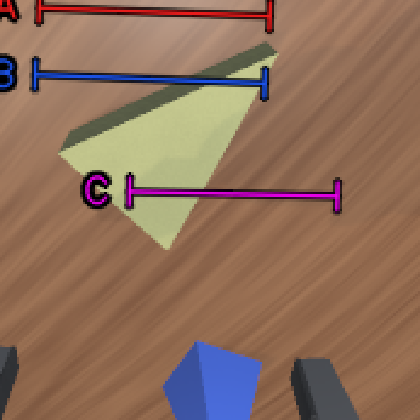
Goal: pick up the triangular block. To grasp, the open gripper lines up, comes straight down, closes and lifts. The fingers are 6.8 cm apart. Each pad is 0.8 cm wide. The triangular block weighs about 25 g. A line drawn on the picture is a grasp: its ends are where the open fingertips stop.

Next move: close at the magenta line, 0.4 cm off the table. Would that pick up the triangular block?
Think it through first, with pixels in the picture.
Open fingertips: (129, 191) and (337, 196)
Way in: a finger hits the triangular block at (124, 202).
Answer: No
